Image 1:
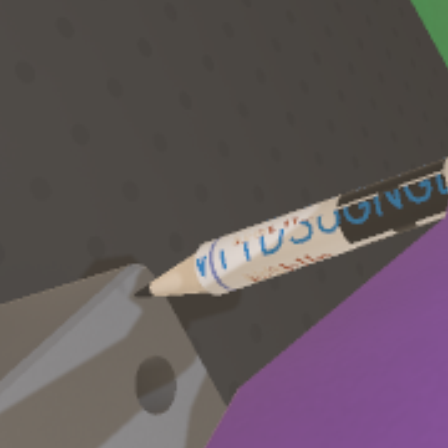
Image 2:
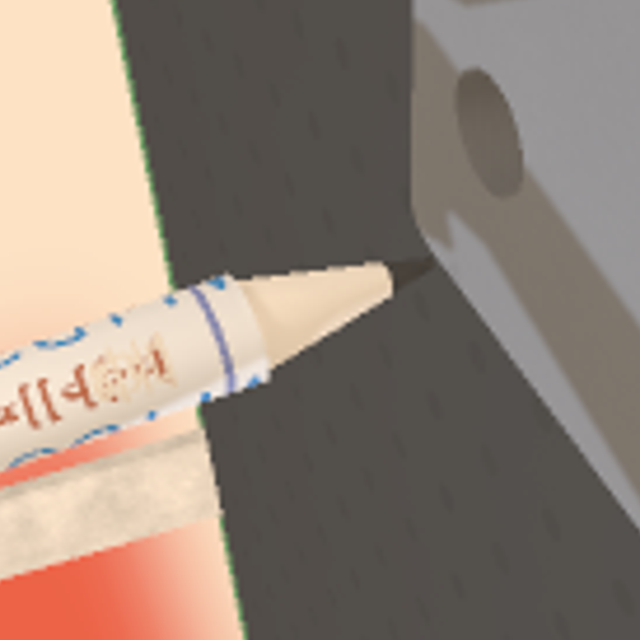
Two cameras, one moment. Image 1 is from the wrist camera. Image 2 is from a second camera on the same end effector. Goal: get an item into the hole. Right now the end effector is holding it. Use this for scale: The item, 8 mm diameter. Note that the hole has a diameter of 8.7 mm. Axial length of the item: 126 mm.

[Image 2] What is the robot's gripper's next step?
Tilt the item's rear end 2.2° toward the top of the picture, pivoting on its leading end. Move the item 7.0 mm toward the top of the picture and 11.9 mm nearer to the camera. Then slide it straight in.
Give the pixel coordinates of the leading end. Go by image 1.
(136, 295)
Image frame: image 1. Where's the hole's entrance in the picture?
(156, 384)
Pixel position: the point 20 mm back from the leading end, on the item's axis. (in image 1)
(253, 254)
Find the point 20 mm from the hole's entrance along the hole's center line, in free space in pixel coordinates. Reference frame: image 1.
(276, 349)
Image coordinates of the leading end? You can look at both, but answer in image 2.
(432, 262)
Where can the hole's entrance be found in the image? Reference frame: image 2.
(488, 133)
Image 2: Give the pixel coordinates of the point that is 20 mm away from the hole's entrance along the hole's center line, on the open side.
(175, 232)
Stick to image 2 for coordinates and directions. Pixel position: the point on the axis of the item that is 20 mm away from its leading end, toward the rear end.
(154, 359)
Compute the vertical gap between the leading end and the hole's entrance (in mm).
1.6
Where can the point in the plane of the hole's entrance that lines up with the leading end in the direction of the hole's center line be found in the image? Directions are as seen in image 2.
(455, 255)
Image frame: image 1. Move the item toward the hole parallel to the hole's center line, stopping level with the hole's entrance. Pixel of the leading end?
(127, 297)
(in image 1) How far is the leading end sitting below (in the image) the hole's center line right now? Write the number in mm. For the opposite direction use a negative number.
-13.6
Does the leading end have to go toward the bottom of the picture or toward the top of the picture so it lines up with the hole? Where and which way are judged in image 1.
down
